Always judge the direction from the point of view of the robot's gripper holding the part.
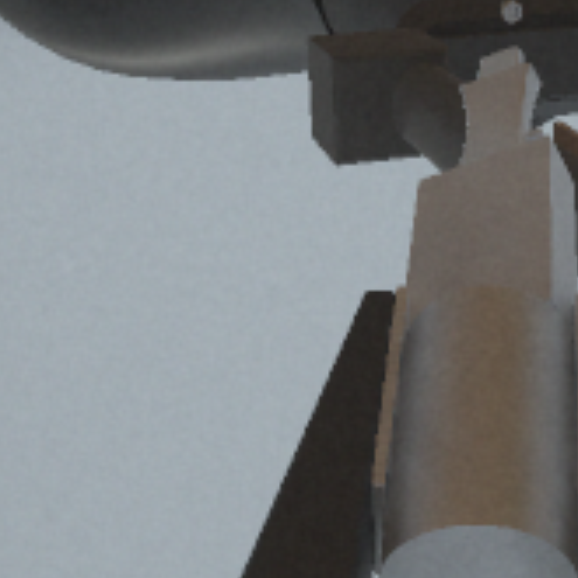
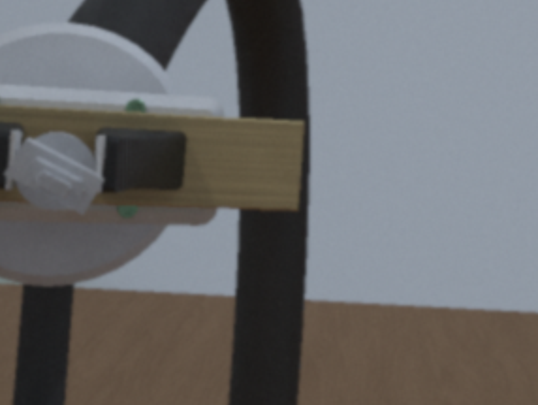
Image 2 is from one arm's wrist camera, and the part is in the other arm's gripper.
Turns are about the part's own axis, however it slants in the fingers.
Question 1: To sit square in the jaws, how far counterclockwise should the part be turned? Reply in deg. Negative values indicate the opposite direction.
-26

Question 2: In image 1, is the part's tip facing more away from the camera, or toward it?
away

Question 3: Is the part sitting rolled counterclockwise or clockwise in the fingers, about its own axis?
counterclockwise
